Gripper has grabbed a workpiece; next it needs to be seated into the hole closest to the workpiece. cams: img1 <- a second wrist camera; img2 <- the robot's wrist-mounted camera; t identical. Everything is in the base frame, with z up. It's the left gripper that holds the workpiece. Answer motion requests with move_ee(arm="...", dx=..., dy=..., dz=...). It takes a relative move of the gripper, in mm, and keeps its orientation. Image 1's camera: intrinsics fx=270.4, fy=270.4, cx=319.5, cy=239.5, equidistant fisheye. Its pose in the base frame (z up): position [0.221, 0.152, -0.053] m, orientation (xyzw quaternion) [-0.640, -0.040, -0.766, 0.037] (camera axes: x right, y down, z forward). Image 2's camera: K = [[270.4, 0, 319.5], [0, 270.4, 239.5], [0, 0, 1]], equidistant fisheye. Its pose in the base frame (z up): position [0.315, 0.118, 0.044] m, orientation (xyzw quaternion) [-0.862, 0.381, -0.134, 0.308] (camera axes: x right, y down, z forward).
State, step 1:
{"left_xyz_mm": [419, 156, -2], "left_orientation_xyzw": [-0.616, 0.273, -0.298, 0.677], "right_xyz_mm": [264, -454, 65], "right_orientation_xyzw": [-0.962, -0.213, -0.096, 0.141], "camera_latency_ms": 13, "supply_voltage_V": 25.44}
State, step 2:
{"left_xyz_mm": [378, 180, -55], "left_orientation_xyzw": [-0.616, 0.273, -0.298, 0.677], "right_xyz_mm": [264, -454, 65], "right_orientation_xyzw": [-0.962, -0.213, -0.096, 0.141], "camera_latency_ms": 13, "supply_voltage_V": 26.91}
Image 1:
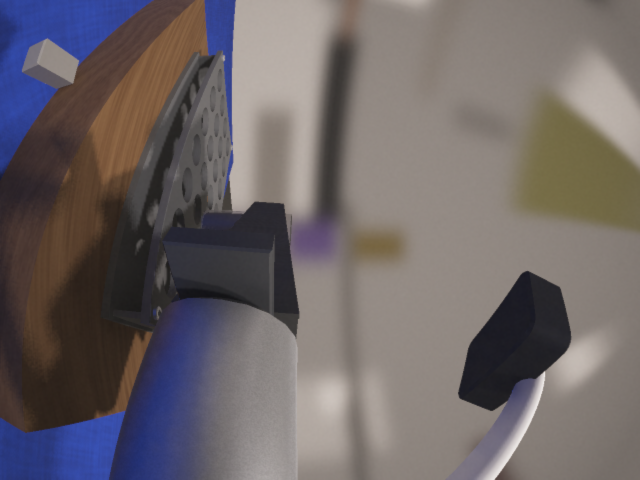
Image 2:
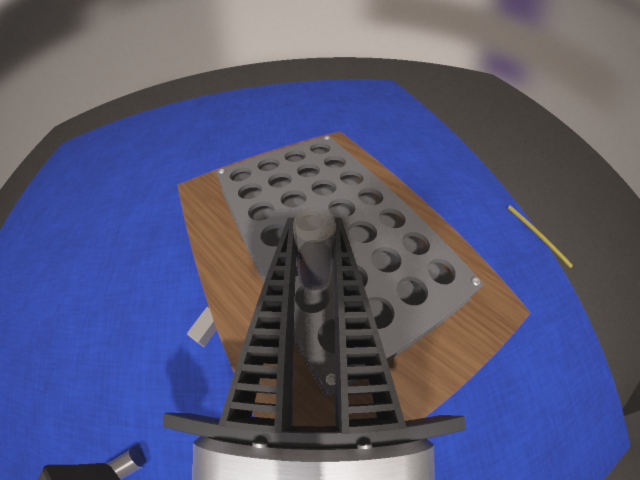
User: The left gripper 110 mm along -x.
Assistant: move_ee(arm="left", dx=-110, dy=0, dz=0)
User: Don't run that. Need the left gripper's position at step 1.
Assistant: [419, 156, -2]
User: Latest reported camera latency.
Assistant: 13 ms
